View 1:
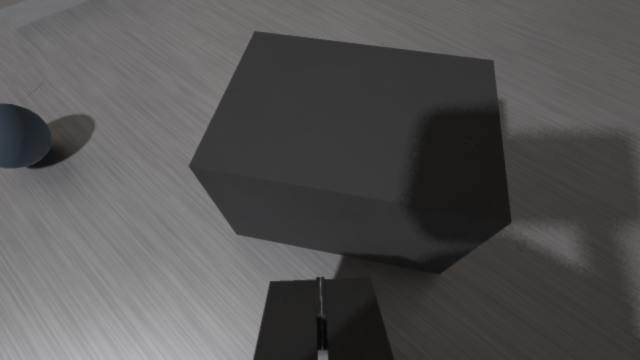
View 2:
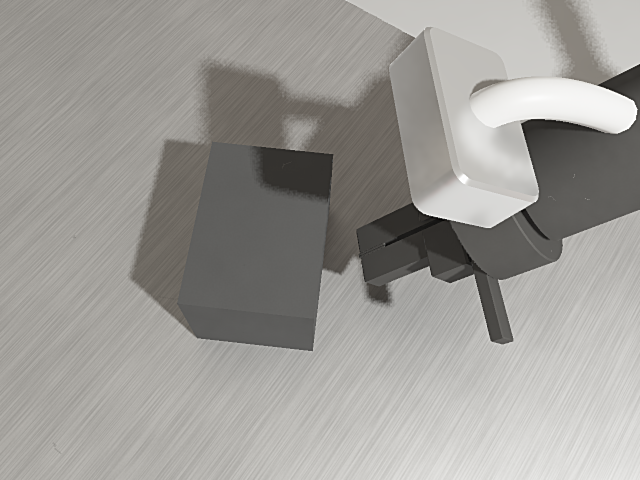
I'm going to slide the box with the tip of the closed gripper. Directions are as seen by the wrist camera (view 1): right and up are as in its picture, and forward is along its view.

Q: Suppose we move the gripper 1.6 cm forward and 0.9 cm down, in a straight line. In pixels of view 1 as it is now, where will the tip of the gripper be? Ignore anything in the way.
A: [321, 302]

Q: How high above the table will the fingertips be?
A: 1.4 cm

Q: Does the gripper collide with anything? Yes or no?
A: No

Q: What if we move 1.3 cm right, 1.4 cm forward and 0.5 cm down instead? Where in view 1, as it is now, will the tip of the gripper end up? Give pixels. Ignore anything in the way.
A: [357, 293]

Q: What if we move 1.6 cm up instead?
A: [320, 238]

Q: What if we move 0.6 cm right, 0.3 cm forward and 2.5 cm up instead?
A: [338, 209]

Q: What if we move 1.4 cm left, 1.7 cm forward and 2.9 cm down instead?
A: [282, 358]
